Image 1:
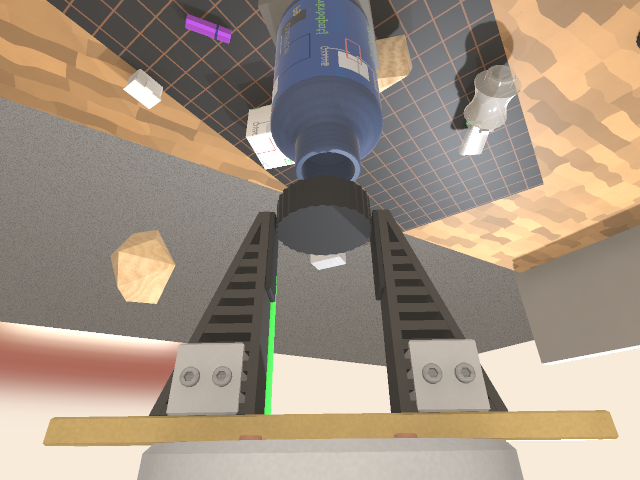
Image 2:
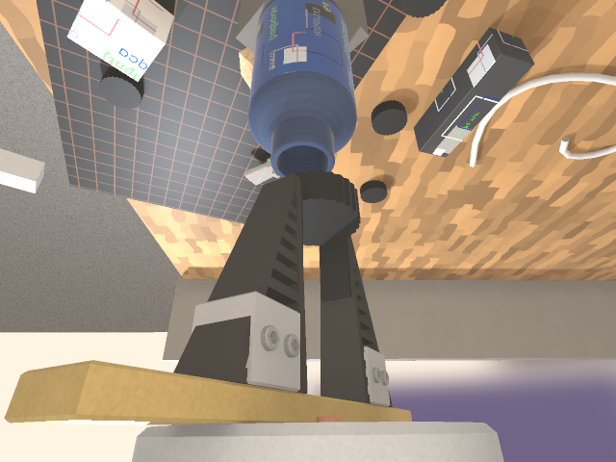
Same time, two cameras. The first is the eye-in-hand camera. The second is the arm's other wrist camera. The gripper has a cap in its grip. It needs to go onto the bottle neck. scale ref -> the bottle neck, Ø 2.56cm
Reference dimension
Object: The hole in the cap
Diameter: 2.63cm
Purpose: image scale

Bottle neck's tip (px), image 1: (328, 171)
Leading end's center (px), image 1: (323, 205)
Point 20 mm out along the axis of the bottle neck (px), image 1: (329, 214)
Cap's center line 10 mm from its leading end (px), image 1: (324, 230)
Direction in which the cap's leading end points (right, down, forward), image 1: [-0.02, -0.86, 0.50]
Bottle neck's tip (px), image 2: (302, 164)
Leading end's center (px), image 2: (313, 198)
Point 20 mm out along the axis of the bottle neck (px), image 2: (303, 205)
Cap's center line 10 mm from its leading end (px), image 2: (314, 222)
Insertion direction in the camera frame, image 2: [-0.01, -0.87, 0.50]
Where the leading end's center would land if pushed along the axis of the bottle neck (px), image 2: (312, 156)
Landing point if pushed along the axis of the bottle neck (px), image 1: (322, 161)
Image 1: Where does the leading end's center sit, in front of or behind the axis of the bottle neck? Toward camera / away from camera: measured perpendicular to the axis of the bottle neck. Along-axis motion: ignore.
In front
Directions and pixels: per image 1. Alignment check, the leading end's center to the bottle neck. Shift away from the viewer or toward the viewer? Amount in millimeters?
5.5 mm away
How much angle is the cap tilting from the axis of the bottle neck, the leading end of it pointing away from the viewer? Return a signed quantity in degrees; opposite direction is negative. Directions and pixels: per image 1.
0
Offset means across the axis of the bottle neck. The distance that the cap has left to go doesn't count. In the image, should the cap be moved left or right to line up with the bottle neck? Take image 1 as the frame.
Right
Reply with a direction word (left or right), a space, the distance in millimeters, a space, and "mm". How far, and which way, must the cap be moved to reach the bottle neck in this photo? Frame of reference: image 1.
right 2.0 mm
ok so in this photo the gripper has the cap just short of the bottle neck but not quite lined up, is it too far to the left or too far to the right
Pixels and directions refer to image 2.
too far to the right
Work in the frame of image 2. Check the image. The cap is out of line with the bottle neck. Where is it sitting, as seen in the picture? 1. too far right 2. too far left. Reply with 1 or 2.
1
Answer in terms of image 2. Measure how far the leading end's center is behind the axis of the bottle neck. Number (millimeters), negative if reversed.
-4.5
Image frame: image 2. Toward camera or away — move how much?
4.5 mm away from the camera.
